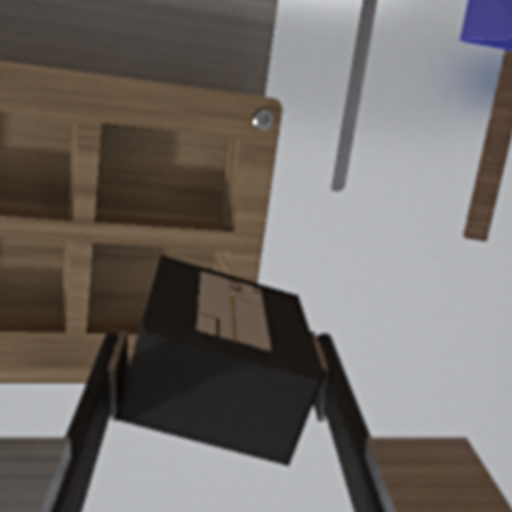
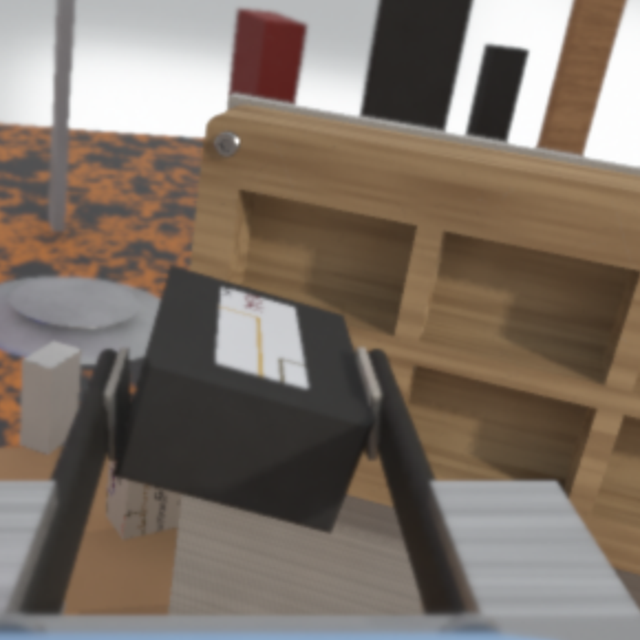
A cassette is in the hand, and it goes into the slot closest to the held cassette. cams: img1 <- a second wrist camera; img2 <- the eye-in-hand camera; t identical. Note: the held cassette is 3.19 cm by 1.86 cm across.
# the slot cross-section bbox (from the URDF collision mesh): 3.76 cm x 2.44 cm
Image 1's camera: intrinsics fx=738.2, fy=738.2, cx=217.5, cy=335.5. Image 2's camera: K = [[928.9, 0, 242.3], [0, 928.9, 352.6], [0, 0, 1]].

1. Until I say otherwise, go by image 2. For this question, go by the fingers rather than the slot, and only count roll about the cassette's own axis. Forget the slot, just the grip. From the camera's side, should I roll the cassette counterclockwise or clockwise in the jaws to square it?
counterclockwise
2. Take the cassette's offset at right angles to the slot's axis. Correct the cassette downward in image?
No
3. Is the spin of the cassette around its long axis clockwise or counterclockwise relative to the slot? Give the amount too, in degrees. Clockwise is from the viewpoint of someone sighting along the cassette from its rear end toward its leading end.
Clockwise, 9 degrees
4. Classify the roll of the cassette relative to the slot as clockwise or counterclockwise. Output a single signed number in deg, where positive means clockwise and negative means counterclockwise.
9
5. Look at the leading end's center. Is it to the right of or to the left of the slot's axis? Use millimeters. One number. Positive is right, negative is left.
-6
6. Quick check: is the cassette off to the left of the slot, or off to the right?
It's off to the left.
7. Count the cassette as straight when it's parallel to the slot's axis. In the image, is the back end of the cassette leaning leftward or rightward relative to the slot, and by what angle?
Rightward, 17°
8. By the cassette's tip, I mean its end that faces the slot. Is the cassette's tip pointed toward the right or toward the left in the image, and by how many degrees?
Toward the left, 17°
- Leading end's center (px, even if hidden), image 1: (218, 311)
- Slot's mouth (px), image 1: (159, 291)
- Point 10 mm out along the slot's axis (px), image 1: (168, 302)
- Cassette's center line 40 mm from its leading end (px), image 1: (218, 387)
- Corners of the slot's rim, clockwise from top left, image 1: (92, 242), (231, 251), (220, 336), (85, 333)
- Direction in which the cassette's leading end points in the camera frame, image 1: [0.00, -0.36, 0.93]
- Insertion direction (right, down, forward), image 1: [-0.30, -0.33, 0.90]
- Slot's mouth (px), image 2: (316, 263)
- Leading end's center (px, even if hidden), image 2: (242, 336)
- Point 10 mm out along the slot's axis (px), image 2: (305, 277)
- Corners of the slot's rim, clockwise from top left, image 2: (239, 189), (417, 225), (394, 336), (225, 297)
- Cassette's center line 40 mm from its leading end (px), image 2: (242, 434)
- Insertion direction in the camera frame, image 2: [0.30, -0.36, 0.88]
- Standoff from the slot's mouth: 34 mm
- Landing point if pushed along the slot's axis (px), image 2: (290, 281)
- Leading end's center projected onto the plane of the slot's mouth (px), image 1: (180, 274)
